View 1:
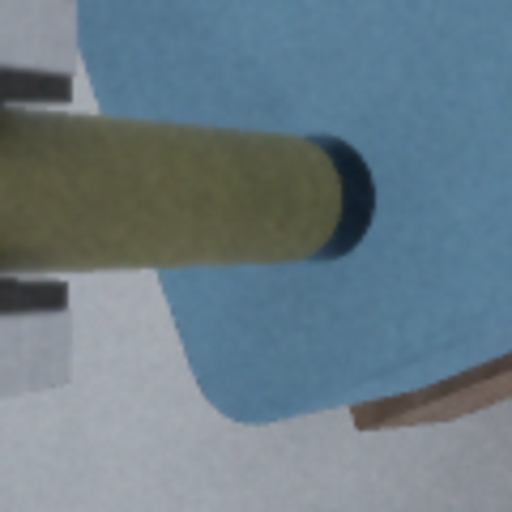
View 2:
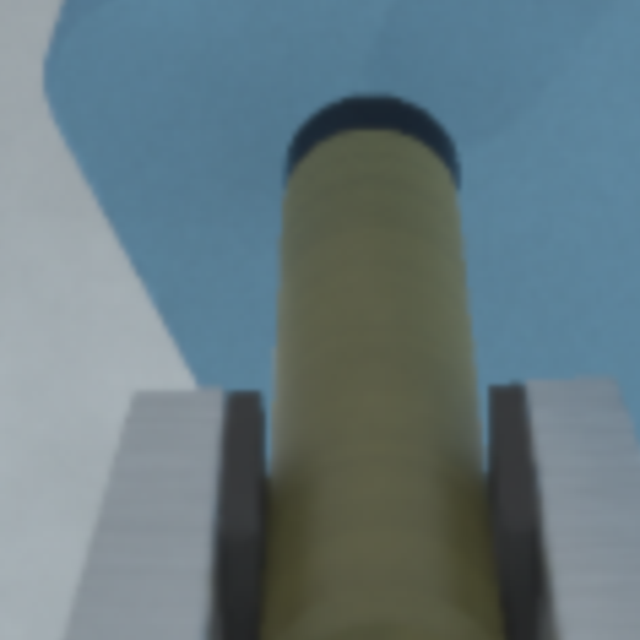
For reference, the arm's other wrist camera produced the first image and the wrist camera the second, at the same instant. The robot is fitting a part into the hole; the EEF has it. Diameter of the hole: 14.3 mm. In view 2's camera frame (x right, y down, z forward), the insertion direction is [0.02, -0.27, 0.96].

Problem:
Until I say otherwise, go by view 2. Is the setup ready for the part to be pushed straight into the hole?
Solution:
Yes. It's lined up and straight, so push it straight in.
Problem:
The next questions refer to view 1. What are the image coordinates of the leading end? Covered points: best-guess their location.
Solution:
x=290, y=198
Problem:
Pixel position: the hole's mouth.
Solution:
x=317, y=198
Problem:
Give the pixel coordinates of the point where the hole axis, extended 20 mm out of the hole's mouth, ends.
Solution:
x=218, y=196
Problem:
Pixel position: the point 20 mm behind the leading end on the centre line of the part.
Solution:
x=185, y=195
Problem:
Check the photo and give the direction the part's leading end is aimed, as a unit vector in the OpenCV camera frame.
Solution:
[0.35, -0.02, 0.94]
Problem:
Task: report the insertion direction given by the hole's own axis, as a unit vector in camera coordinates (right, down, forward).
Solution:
[0.35, -0.02, 0.93]
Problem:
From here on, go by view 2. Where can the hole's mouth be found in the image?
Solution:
x=371, y=177
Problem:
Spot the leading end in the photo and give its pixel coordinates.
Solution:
x=370, y=205
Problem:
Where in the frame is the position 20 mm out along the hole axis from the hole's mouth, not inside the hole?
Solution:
x=373, y=277
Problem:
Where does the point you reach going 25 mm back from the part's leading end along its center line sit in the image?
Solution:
x=374, y=340
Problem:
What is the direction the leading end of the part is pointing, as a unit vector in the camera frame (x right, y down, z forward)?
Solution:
[0.02, -0.28, 0.96]
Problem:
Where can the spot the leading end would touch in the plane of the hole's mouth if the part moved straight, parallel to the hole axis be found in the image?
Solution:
x=369, y=177
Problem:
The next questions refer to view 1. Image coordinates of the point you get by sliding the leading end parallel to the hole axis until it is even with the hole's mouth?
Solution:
x=317, y=199
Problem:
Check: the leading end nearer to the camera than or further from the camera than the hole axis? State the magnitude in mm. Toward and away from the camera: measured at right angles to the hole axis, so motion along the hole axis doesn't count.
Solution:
0.0 mm
